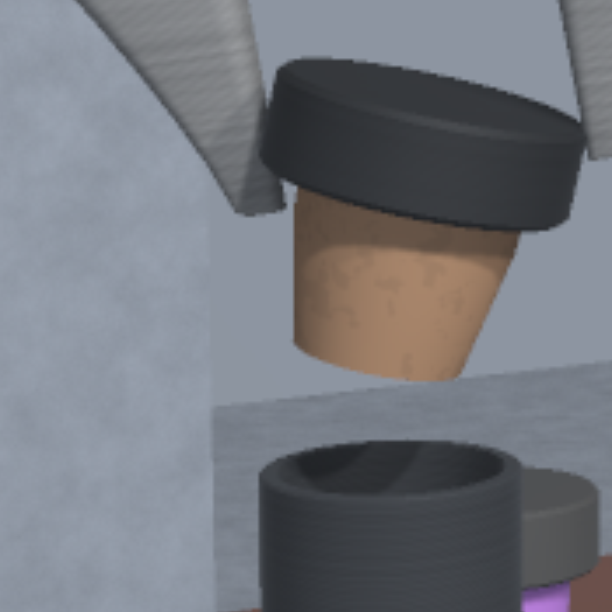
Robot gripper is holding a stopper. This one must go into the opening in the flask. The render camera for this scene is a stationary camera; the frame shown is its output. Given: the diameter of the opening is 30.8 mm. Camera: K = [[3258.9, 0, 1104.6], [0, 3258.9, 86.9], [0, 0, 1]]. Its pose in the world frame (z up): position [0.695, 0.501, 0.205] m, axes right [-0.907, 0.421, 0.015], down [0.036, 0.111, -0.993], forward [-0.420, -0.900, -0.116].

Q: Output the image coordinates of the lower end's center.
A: [377, 356]
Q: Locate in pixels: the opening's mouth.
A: [391, 468]
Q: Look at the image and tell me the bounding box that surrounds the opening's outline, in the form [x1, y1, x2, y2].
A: [275, 442, 505, 494]
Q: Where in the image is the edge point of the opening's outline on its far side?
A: [391, 443]
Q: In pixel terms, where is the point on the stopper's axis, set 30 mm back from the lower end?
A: [424, 143]
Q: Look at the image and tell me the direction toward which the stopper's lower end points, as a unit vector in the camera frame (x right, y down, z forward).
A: [-0.23, 0.97, 0.10]
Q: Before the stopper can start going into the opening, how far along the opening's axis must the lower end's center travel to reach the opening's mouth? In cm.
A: 1.6 cm
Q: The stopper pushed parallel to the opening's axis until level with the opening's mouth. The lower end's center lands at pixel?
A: [378, 468]
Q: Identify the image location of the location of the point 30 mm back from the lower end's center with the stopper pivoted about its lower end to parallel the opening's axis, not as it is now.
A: [375, 137]
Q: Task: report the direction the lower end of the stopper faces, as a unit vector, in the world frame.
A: [0.20, -0.08, -0.98]
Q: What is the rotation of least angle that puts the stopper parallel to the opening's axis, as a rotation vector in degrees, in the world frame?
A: [5, 12, 0]
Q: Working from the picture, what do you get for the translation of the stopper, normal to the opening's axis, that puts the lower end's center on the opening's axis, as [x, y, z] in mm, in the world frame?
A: [-1.6, 0.6, 0.0]
